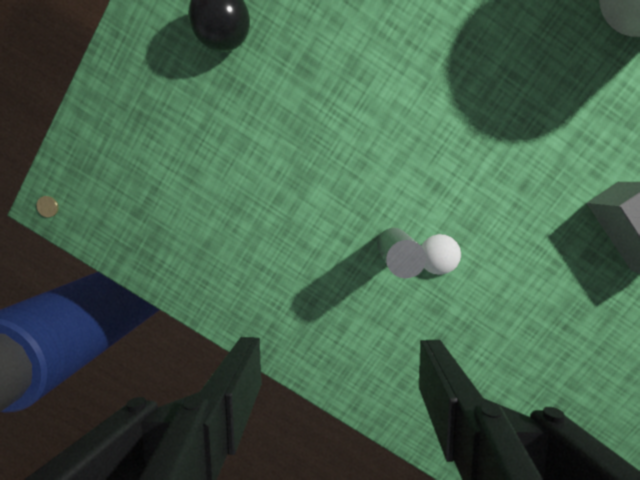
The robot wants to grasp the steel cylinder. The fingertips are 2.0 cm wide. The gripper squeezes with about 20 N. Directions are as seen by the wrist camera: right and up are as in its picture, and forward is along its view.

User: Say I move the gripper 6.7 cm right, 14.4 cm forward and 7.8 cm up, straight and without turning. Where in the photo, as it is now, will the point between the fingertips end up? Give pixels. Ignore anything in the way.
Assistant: (416, 200)

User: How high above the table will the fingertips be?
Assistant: 1.5 cm

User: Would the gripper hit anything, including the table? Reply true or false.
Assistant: false

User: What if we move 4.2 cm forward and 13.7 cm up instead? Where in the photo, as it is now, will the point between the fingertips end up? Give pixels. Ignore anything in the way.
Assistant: (334, 60)

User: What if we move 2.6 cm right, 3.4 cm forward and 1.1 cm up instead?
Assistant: (390, 316)

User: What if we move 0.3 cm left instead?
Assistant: (331, 363)

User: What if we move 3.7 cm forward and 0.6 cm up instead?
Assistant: (335, 324)
